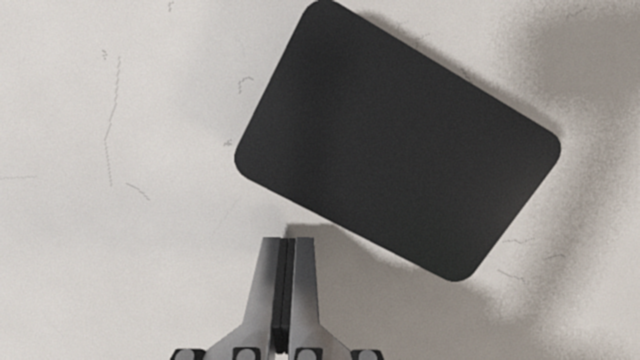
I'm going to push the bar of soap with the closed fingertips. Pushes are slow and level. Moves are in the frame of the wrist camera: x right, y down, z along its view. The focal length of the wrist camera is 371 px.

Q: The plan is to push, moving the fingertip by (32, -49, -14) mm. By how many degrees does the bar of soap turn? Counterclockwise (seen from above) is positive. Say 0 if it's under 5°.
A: -21

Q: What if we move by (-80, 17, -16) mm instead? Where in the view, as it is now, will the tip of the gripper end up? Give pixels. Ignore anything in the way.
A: (26, 318)

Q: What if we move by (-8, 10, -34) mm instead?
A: (246, 317)
